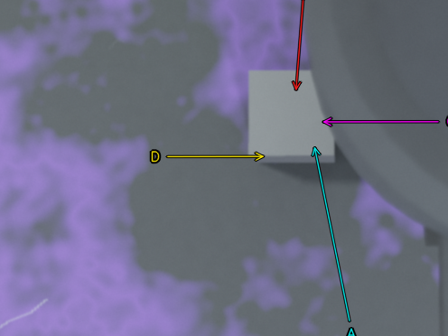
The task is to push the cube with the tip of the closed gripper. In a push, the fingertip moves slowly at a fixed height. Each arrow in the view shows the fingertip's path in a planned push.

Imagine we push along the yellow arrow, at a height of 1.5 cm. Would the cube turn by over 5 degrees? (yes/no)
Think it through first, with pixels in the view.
The push goes from [167, 156] to [262, 156].
In the view, it goes mostly right.
The center of mass is at [294, 118].
The push's line passes below the center of mass.
Pushing right, below the center of mass, turns it counterclockwise.
Answer: yes
